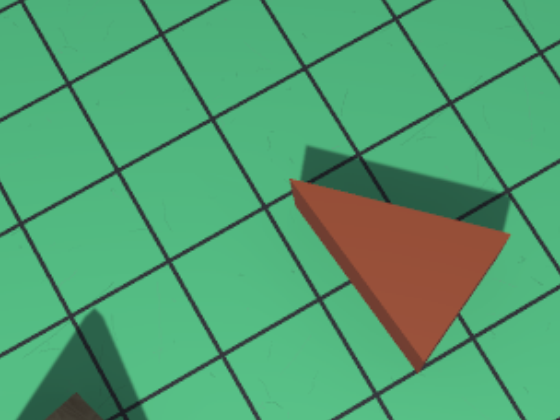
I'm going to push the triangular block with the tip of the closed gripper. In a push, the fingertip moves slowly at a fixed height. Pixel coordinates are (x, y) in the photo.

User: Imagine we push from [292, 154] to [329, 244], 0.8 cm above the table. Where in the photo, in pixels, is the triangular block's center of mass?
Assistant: [405, 268]

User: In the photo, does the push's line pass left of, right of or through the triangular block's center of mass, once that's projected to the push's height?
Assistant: Left of it

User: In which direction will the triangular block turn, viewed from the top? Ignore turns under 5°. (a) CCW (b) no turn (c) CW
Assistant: a
